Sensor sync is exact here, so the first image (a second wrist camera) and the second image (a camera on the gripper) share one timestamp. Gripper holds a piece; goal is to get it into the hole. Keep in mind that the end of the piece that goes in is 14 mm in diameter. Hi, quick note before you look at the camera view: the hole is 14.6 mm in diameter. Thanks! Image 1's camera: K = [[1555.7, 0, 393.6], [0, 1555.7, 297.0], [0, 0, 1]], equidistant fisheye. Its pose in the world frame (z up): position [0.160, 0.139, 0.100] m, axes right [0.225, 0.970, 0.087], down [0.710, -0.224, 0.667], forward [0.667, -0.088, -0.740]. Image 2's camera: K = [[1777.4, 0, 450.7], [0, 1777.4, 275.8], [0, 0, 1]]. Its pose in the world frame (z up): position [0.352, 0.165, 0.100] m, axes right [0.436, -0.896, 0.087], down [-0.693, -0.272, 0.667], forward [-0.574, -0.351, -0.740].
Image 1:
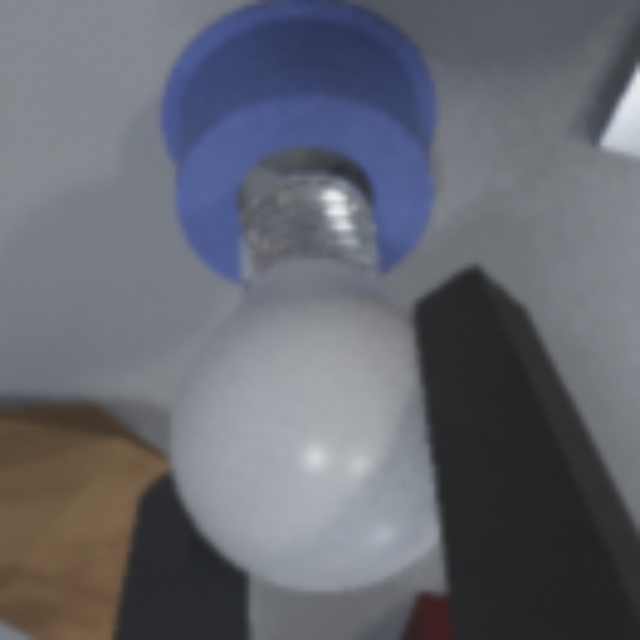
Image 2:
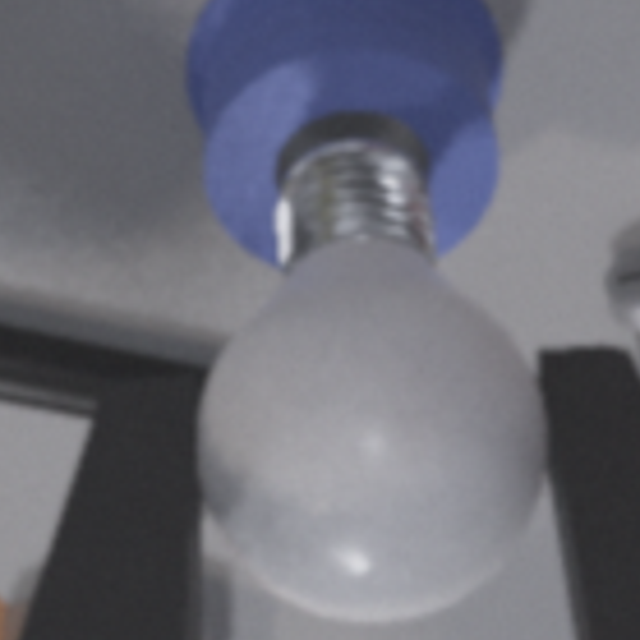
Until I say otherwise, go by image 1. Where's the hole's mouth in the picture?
(305,202)
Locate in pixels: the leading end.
(306,221)
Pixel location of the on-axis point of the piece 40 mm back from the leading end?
(328,518)
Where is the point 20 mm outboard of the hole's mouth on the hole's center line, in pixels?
(314,331)
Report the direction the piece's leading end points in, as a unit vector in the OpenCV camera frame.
[-0.09, -0.67, 0.74]
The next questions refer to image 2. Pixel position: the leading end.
(354,196)
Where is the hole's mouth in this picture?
(353,173)
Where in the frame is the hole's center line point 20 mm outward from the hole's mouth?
(364,321)
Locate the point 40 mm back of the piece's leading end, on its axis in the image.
(380,536)
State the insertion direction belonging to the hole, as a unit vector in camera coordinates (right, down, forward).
[-0.09, -0.67, 0.74]
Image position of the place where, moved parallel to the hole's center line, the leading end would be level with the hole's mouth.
(353,173)
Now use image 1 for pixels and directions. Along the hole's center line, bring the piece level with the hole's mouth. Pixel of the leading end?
(305,201)
